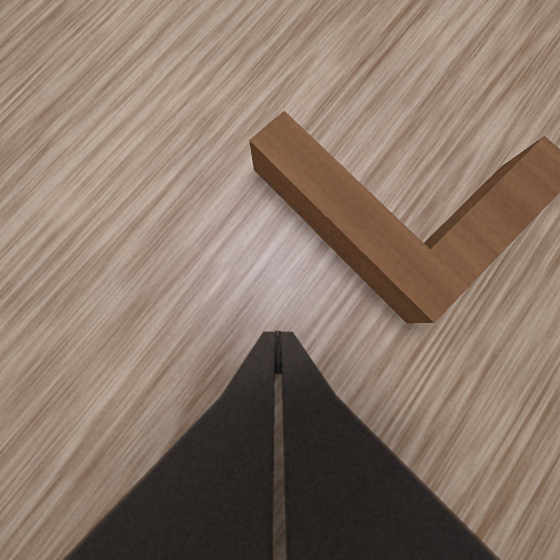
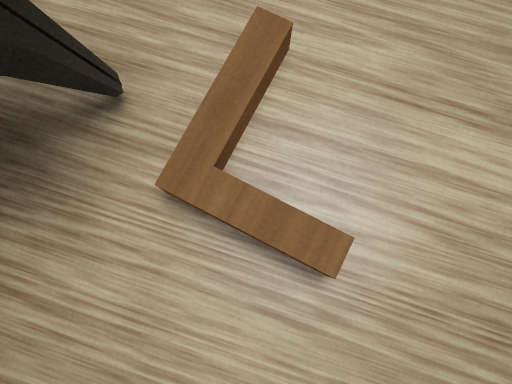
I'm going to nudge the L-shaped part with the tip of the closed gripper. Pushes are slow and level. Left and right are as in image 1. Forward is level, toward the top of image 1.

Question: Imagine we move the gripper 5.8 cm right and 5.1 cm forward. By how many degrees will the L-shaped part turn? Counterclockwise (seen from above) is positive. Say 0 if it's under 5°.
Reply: 0

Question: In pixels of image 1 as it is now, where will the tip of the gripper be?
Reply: (396, 229)
